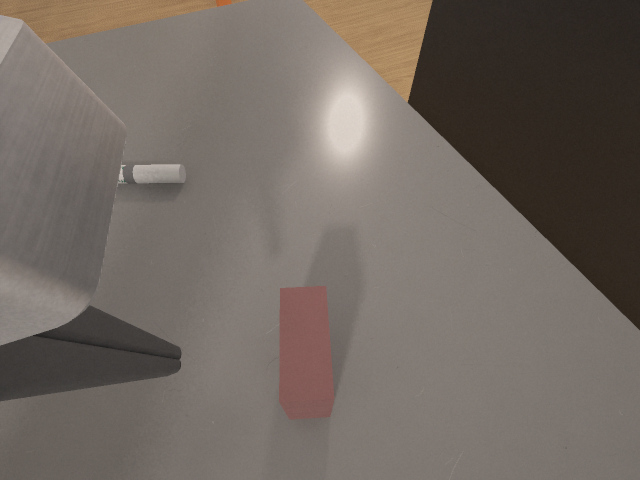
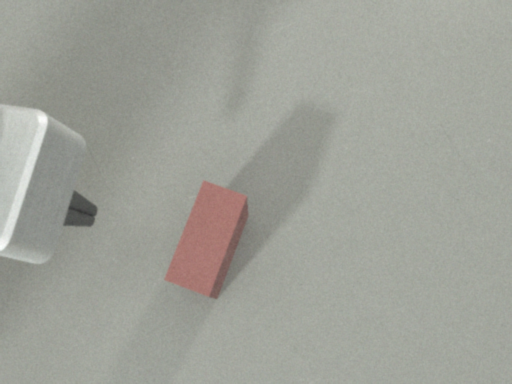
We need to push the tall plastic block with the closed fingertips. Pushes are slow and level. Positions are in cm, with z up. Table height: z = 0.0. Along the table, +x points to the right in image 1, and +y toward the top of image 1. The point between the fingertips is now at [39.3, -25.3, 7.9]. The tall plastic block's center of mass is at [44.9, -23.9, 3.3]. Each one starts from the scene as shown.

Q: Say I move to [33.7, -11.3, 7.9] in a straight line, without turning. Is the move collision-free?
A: Yes.

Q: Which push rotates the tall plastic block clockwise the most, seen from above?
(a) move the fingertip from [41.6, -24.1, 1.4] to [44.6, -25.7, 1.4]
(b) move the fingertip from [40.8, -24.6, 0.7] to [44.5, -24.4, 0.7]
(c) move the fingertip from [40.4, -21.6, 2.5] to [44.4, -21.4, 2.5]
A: (c)

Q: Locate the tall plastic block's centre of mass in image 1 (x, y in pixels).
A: [306, 356]

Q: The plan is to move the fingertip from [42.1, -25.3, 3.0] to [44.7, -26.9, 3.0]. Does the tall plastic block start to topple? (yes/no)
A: no
